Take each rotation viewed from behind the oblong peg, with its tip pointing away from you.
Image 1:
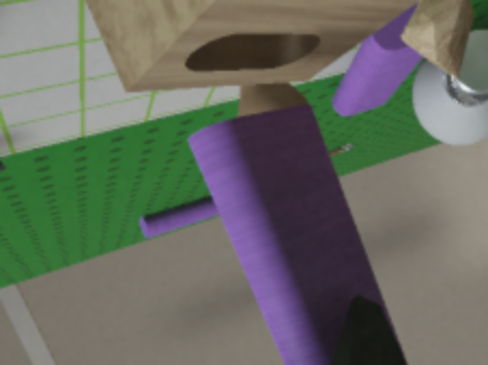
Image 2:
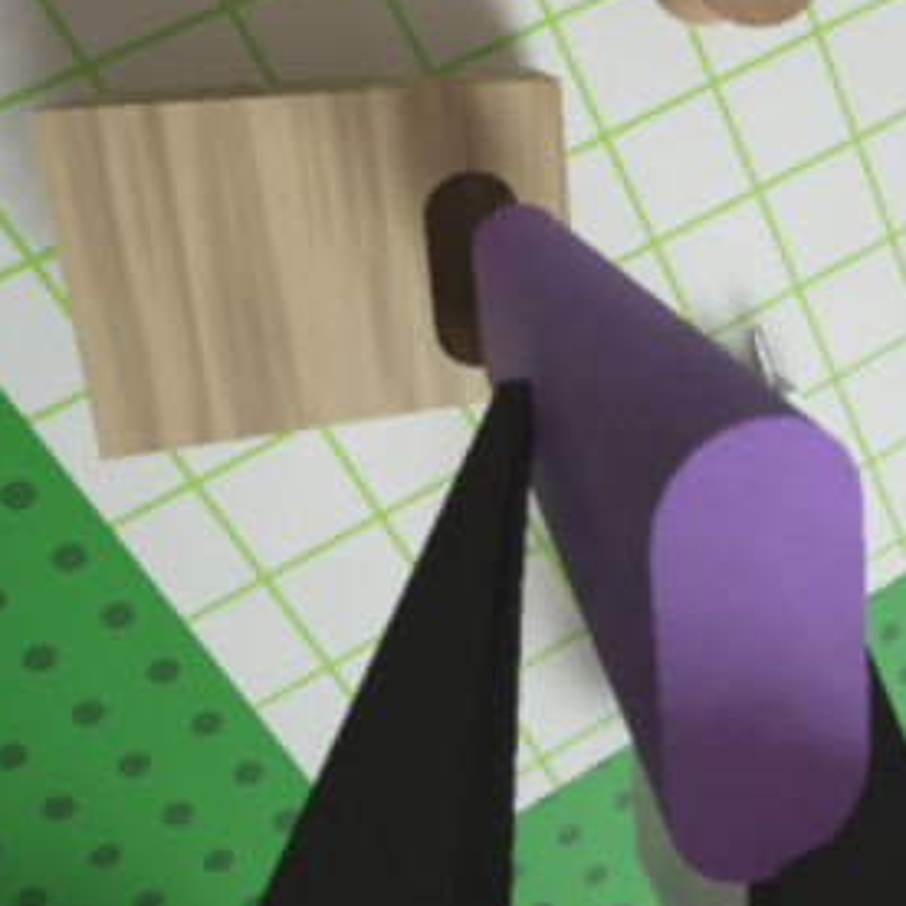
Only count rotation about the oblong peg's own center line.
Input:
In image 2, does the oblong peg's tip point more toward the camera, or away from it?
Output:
Away
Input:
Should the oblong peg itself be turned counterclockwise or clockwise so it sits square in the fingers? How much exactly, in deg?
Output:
Clockwise, 2.7°
